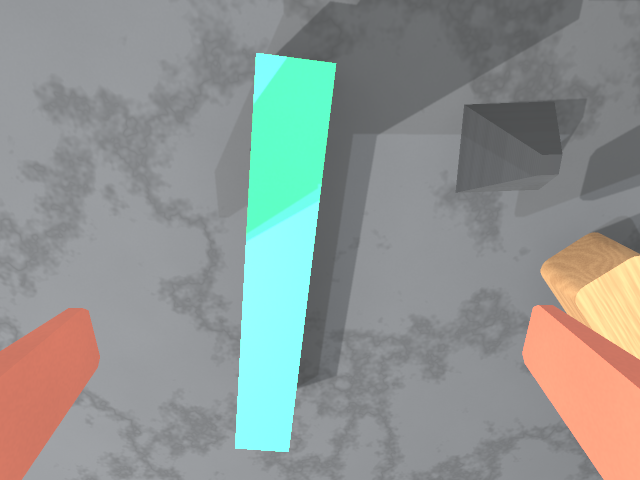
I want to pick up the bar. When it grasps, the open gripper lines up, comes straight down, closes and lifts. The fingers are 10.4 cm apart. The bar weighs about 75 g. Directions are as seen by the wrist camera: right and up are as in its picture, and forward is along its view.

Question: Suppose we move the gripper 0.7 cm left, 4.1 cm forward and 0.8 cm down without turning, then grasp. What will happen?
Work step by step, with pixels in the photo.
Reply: Open fingertips: [143, 329] and [445, 326]
Their height above the table: 2.3 cm
Way in: clear.
The fingers overlap it by 0.8 cm from their tips.
Width at the pads: 2.0 cm
Once gripped, the pads press on it head-on.
Weight: about 75 g
Center of mass: [279, 270], 1.8 cm horizontally from the middle of where it's gripped
The pads can hold that.
Answer: It's held firmly, and lifts cleanly.

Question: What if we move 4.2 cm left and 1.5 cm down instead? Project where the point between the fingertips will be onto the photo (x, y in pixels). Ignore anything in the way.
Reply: [137, 393]

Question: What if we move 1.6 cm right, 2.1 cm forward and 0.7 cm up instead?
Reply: [370, 293]
